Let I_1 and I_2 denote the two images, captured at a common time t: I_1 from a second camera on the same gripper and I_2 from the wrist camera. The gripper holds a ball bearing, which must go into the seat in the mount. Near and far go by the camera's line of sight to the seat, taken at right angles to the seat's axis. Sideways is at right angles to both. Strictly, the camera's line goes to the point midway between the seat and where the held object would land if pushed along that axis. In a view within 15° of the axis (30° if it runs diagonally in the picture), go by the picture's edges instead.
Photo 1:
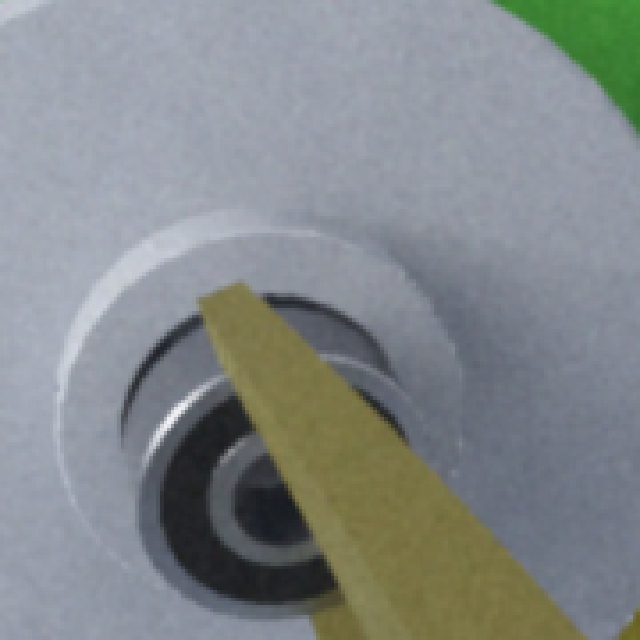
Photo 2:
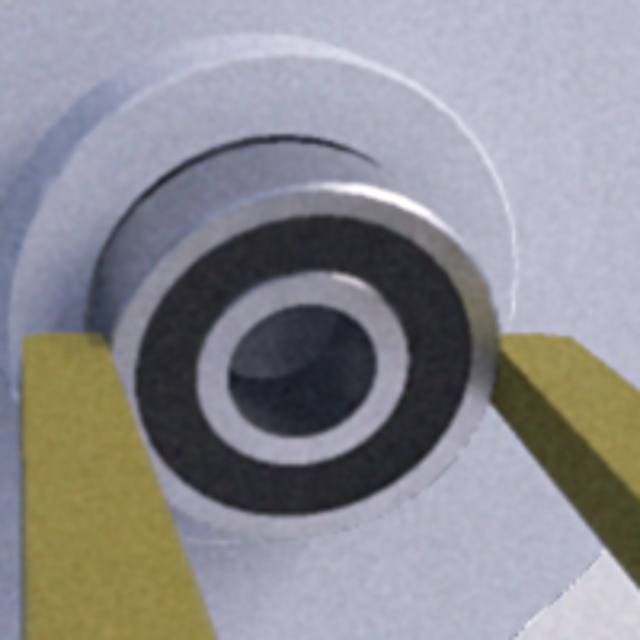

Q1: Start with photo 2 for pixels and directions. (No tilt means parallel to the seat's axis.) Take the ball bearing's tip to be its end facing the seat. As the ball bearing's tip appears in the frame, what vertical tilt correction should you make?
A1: Tip tilted down

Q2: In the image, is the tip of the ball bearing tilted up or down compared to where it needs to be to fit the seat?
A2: up

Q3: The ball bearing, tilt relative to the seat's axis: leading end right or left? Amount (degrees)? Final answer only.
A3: right, 5 degrees

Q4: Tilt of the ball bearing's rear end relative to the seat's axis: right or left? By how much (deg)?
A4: left, 5 degrees
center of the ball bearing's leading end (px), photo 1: (265, 441)
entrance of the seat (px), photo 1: (264, 432)
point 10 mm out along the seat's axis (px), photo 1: (278, 477)
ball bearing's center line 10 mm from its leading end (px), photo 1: (288, 493)
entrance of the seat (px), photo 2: (262, 312)
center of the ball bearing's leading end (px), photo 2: (268, 316)
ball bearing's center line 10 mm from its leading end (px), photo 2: (299, 369)
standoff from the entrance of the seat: 1.7 mm
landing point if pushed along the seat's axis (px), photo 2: (261, 309)
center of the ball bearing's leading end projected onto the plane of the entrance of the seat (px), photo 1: (262, 434)

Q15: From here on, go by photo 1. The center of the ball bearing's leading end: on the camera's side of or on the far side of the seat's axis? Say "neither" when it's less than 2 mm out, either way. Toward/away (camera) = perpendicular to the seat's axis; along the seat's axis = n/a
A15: neither
